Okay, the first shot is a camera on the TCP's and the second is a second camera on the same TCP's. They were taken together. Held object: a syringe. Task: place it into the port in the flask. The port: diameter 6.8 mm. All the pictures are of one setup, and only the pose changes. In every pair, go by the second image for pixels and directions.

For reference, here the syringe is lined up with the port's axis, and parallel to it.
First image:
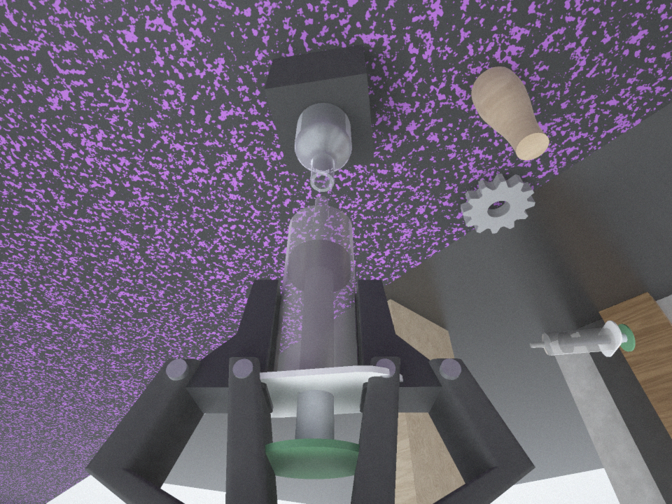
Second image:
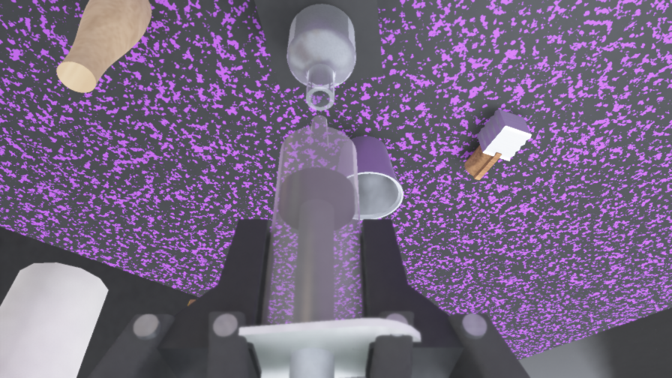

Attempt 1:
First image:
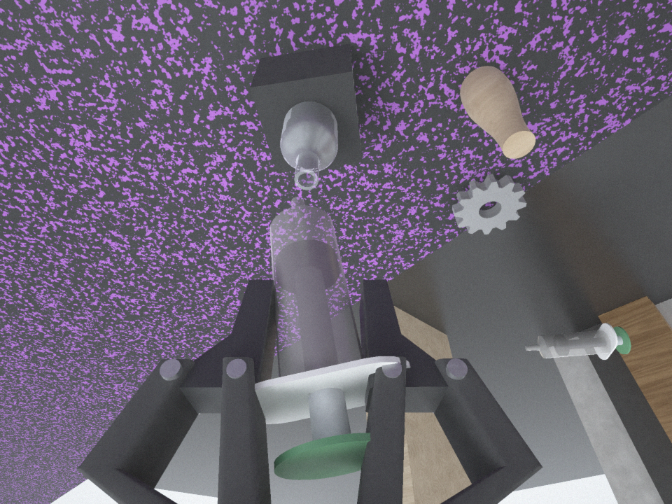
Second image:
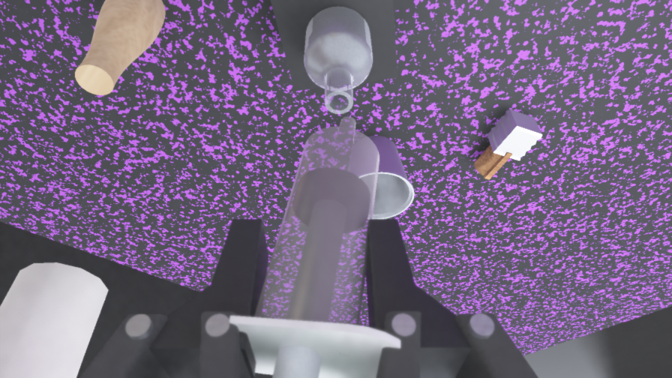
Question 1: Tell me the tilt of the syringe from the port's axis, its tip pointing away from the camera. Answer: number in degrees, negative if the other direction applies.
1
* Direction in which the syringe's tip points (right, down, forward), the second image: [0.15, -0.72, 0.67]

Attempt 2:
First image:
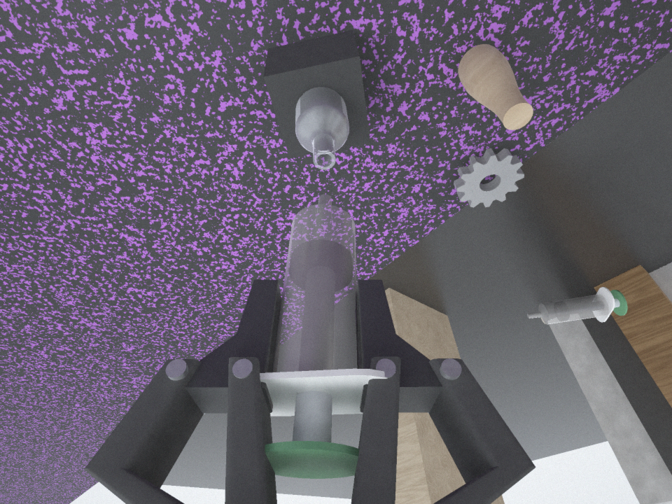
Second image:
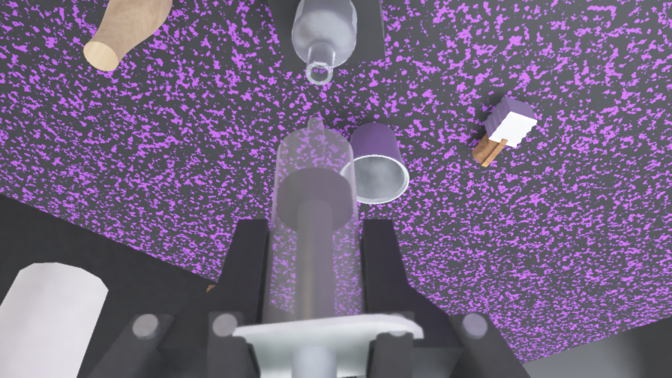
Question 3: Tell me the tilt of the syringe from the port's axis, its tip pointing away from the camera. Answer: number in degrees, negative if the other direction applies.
1
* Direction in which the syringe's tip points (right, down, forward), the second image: [-0.03, -0.72, 0.69]

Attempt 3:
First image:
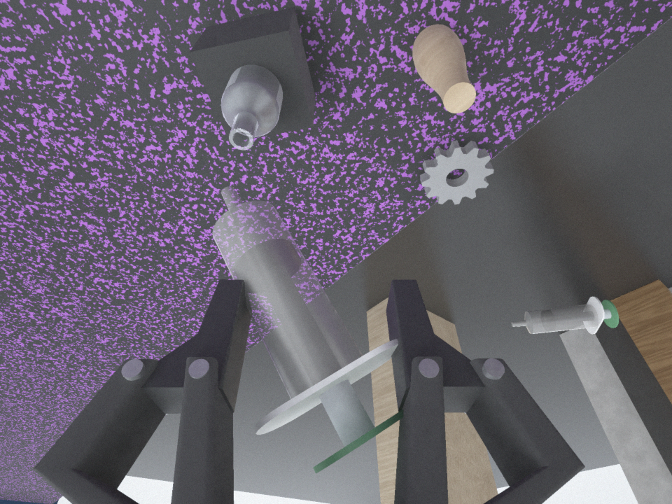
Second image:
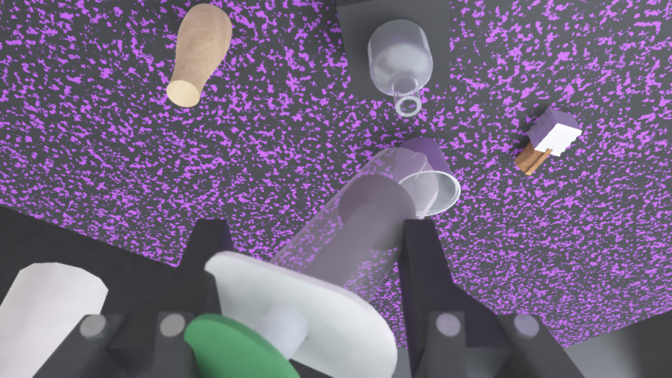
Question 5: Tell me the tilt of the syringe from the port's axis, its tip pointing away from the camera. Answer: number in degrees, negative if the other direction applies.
22
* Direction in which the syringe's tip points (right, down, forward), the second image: [0.48, -0.47, 0.74]
